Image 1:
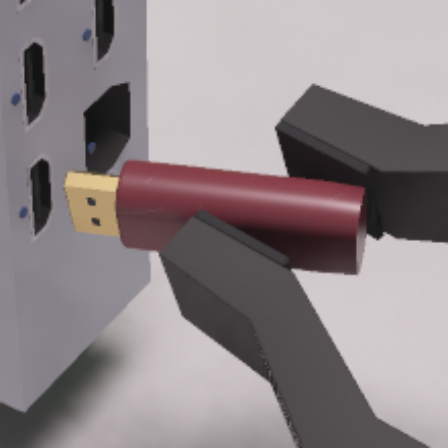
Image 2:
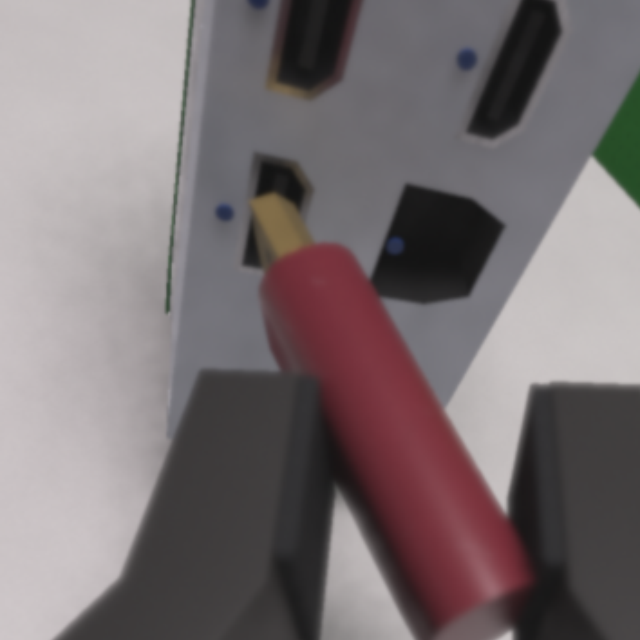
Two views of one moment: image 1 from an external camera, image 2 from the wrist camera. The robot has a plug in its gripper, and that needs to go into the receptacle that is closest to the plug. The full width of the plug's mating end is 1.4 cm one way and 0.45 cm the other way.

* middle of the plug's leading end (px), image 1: (71, 197)
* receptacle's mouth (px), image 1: (41, 194)
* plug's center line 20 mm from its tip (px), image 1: (191, 211)
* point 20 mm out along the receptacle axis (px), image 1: (142, 235)
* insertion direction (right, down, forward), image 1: [-0.77, -0.36, 0.52]
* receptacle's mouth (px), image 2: (273, 221)
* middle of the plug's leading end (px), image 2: (278, 244)
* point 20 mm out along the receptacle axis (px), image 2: (279, 354)
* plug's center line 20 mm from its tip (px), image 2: (353, 385)
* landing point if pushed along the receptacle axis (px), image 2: (276, 205)
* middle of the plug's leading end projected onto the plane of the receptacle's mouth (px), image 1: (40, 184)
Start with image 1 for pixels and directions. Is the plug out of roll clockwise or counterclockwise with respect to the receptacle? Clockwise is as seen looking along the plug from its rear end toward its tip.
counterclockwise
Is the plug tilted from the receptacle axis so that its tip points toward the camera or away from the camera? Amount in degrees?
toward, 13°
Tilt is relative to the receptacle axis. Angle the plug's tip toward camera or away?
away
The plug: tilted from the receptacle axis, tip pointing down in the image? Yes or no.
yes
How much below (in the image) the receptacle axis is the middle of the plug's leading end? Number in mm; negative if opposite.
-1.4
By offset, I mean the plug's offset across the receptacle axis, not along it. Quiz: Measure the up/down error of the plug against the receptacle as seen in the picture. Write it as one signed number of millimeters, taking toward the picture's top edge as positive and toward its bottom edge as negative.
+1.4 mm
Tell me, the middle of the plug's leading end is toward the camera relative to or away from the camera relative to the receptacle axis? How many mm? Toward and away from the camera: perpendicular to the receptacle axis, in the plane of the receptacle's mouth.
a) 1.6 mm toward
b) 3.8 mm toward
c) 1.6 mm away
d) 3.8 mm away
a
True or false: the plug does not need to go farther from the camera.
False
